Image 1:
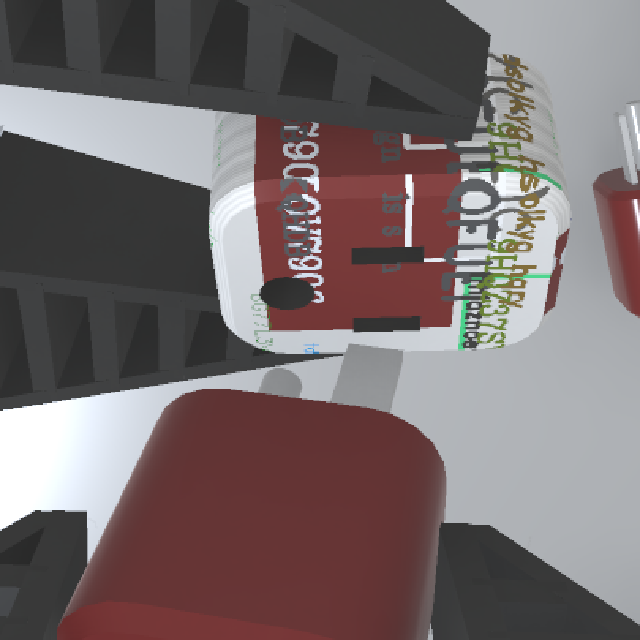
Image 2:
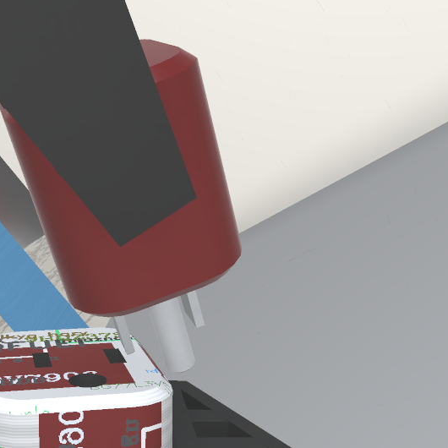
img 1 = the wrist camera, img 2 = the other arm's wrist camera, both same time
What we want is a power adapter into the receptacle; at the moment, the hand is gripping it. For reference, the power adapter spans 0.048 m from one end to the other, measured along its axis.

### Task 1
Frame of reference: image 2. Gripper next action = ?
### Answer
Tilt the power adapter's rear end 16 degrees to the right and 16 degrees further from the camera, pivoting on its tip. Move the power adapter 14.6 mm to the left and 1.7 mm nearer to the camera. Then guide it straight in.
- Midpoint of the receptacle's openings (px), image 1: [340, 292]
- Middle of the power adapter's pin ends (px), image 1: [332, 387]
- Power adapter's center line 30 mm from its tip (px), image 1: [271, 580]
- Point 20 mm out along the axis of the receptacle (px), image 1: [344, 453]
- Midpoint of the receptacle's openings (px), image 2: [82, 367]
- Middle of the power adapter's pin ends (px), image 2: [170, 347]
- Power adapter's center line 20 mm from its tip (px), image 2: [138, 242]
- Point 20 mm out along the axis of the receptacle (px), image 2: [81, 248]
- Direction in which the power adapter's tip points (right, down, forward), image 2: [0.29, 0.89, 0.36]
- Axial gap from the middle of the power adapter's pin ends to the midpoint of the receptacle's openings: 3.1 mm
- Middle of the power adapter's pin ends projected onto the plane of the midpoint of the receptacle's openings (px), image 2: [169, 365]
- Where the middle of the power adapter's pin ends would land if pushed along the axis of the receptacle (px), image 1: [331, 365]
